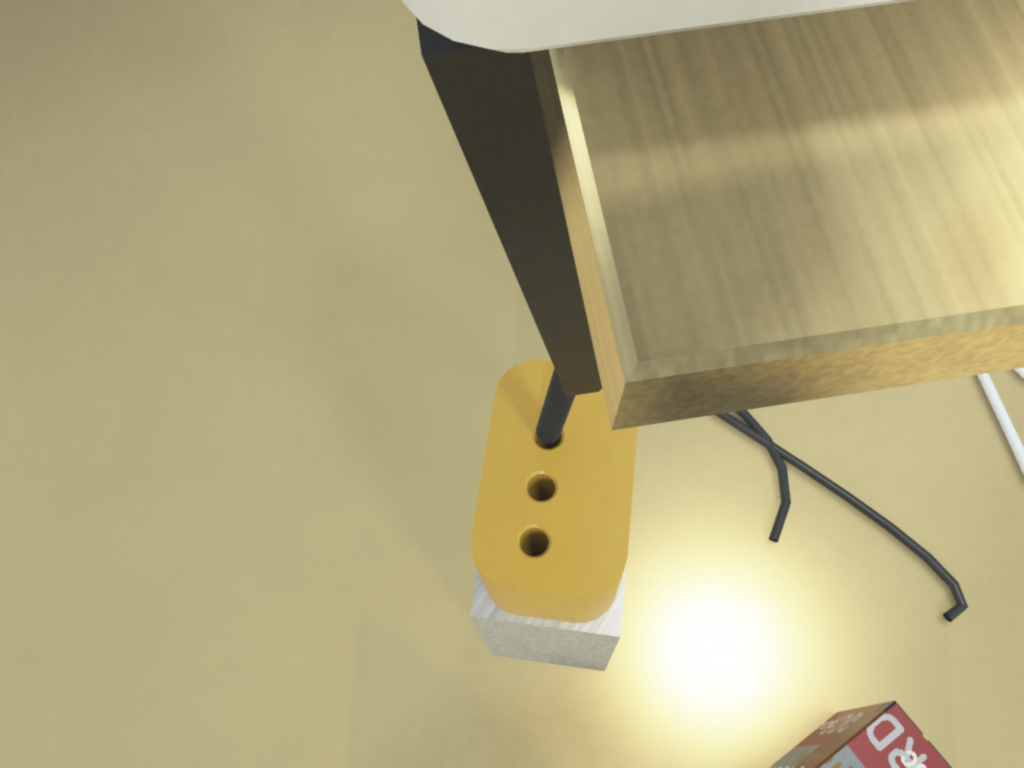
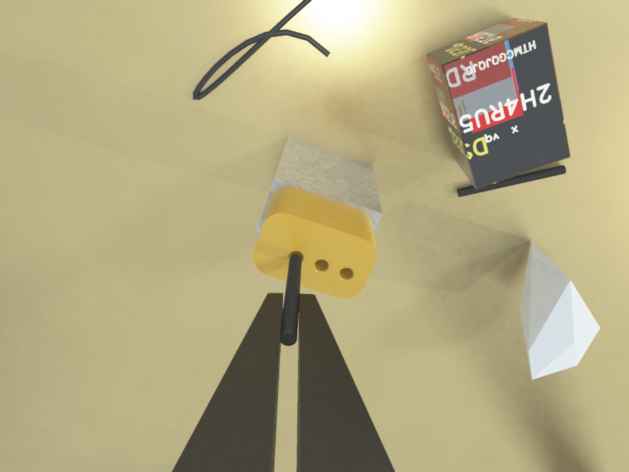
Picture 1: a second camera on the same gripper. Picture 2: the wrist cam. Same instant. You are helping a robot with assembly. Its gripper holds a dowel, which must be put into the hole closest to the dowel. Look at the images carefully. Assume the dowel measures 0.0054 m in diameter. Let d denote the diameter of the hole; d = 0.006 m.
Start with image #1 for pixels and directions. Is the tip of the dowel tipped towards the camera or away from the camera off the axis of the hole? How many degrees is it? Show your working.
If it were straight, the dowel would be seen about 23° from end-on
It's seen about 23° from end-on
Its back end leans 23 - 23 = 0°
Answer: 0°
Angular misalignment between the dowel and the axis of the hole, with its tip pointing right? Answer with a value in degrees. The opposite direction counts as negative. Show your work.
Tip at [548, 432]
20 mm back along its center line: [561, 392]
If it were straight, that would be at [546, 390]
The difference has a component of 15.0 px right
At about 5.3 px/mm, that's 15.0 / 5.3 = 2.8 mm
Its back end leans asin(2.8 / 20) = 8° that way, so its tip points left
Answer: -8
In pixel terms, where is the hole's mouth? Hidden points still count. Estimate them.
[547, 435]
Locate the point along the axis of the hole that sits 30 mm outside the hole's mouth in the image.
[545, 370]
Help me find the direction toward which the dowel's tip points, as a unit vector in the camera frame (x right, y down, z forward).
[-0.09, 0.43, 0.90]
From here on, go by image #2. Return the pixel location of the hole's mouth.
[295, 257]
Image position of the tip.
[295, 259]
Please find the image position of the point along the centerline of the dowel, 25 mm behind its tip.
[293, 285]
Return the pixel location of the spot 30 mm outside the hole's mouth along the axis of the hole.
[289, 297]
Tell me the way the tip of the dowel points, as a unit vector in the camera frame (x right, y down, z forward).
[0.00, -0.33, 0.94]
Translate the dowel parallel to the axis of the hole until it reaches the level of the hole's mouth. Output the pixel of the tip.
[295, 257]
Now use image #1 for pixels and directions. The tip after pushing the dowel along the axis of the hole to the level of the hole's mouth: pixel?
[548, 435]
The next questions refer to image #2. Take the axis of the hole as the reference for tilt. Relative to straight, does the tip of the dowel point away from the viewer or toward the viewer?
away
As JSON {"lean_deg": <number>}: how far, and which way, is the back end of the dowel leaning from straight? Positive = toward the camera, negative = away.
{"lean_deg": 8}
